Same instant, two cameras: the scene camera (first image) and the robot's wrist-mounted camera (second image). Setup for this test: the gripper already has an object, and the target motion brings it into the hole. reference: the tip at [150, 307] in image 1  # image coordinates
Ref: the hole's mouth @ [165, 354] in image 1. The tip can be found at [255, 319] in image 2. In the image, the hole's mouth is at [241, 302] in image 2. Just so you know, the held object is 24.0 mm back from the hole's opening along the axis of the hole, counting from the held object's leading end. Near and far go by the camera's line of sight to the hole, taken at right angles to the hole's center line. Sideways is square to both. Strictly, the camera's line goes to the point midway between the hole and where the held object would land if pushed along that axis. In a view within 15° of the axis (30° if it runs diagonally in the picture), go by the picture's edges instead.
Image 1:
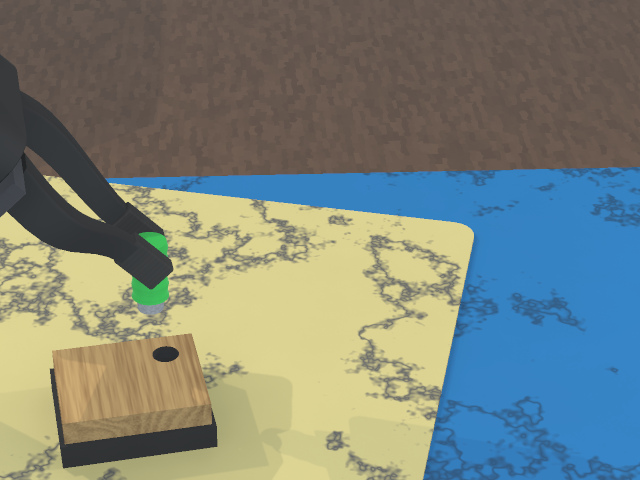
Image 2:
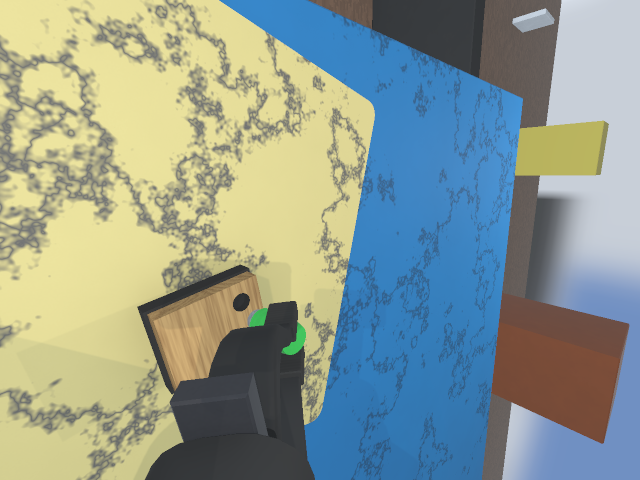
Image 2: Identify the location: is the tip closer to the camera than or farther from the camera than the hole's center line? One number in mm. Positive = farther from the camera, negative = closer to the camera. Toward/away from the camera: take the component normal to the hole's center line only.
-3.3
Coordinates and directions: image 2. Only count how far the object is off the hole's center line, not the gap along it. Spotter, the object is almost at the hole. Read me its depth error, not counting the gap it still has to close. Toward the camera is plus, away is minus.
+3.3 mm
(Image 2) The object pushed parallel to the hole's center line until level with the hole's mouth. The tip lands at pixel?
[233, 305]
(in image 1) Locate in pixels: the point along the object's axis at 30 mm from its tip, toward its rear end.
[149, 244]
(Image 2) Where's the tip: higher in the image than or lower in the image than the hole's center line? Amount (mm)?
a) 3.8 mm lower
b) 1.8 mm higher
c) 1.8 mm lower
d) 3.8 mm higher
a
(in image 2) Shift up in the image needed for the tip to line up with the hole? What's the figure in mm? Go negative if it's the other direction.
3.8
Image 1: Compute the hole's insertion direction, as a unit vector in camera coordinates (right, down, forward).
[-0.01, 0.84, 0.54]
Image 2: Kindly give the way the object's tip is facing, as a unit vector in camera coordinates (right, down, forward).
[-0.70, -0.11, 0.71]
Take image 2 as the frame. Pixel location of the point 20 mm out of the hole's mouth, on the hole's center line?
[260, 312]
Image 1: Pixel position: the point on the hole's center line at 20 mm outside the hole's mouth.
[163, 314]
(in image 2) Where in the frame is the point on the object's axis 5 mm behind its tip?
[261, 322]
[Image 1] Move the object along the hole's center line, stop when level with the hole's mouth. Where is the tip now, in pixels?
[153, 355]
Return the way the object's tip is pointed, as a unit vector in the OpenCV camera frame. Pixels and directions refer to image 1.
[-0.03, 0.86, 0.51]
